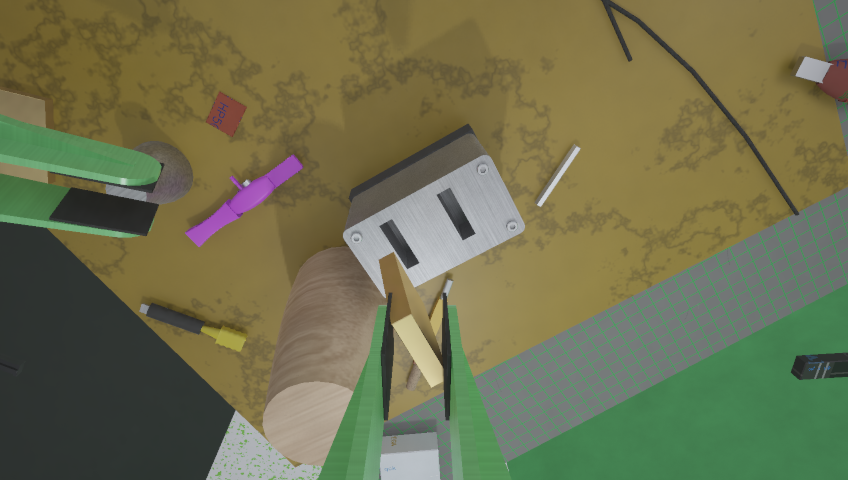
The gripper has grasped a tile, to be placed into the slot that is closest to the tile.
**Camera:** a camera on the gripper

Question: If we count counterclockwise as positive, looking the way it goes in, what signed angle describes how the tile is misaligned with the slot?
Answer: -3.0°

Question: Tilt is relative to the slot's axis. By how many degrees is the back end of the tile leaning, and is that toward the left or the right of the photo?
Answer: 6.6°, toward the right.

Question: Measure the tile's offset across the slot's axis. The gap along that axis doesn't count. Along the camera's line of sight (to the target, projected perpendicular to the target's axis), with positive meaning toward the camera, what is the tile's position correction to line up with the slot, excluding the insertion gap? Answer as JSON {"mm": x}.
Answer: {"mm": -4.3}

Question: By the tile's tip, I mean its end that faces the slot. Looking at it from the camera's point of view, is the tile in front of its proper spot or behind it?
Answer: front

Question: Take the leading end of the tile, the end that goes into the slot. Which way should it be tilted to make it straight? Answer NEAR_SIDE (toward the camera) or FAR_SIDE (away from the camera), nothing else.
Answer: NEAR_SIDE

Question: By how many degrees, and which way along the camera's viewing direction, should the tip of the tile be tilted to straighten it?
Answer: 3.2° toward the camera

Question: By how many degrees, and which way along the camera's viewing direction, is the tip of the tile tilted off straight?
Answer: 3.2° away from the camera

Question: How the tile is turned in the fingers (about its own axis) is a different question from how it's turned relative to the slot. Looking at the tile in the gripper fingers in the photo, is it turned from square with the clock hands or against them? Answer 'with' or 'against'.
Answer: against

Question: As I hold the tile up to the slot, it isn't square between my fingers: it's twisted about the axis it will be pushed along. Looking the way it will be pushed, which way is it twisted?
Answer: Counterclockwise
